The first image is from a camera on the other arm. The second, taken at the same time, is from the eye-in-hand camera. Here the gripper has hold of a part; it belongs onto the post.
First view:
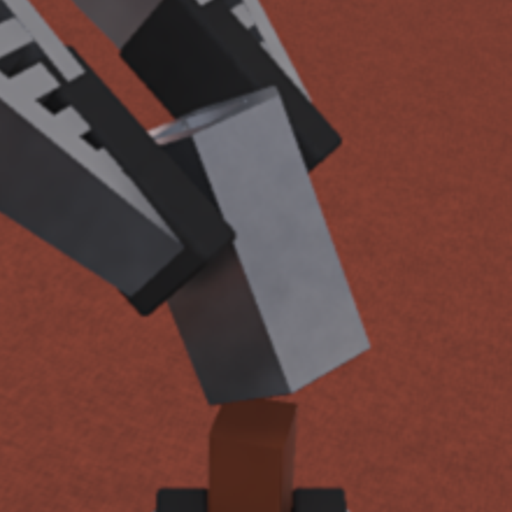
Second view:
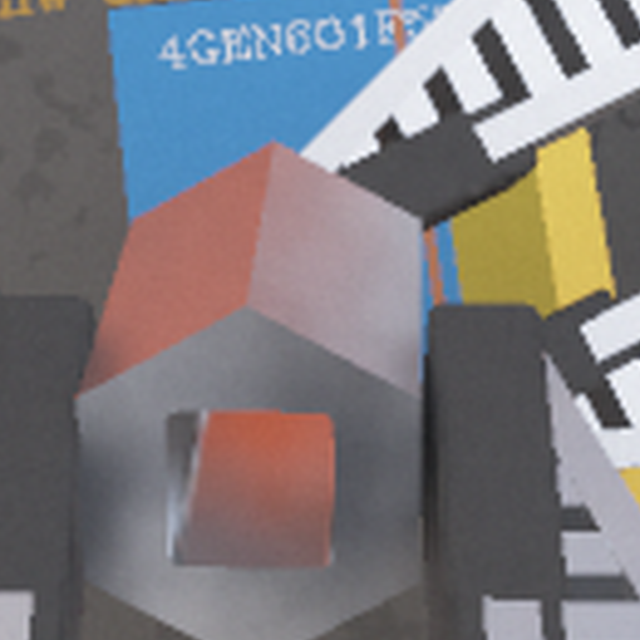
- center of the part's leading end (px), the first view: (287, 363)
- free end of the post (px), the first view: (253, 420)
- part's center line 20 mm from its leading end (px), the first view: (229, 211)
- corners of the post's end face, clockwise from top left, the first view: (226, 392), (298, 403), (283, 449), (207, 436)
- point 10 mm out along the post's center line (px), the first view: (255, 353)
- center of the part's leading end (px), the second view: (277, 296)
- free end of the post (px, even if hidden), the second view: (298, 355)
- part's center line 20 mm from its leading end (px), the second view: (261, 413)
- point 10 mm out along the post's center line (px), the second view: (302, 345)
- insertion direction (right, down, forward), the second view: [-0.03, 0.23, 0.97]
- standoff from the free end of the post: 8.7 mm
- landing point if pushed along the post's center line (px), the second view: (275, 307)
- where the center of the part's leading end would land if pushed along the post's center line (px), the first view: (284, 420)

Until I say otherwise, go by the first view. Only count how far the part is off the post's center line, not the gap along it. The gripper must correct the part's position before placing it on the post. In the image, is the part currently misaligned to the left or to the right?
To the right

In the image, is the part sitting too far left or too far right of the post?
Right

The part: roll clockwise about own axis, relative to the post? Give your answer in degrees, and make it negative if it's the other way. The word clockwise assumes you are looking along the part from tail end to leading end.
13

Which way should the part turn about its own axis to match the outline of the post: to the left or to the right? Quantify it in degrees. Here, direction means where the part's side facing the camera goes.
right, 13°

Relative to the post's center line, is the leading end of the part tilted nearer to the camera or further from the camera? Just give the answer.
nearer
